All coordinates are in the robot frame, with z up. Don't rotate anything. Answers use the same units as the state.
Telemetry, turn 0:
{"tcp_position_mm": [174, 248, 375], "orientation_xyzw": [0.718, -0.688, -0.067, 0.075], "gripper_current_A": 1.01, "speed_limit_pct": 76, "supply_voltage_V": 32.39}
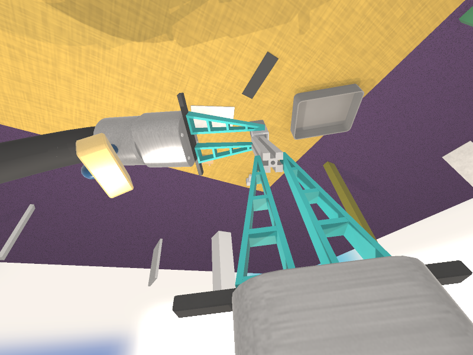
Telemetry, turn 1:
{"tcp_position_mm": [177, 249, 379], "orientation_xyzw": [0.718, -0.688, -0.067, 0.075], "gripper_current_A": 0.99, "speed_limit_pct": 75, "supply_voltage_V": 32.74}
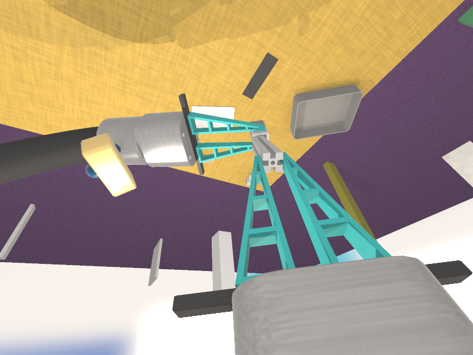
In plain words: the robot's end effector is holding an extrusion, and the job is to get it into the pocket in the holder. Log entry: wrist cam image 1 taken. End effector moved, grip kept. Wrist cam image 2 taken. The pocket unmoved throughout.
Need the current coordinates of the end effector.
[177, 249, 379]

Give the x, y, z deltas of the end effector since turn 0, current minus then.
[3, 1, 4]

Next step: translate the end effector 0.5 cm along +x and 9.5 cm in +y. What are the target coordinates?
[182, 344, 379]
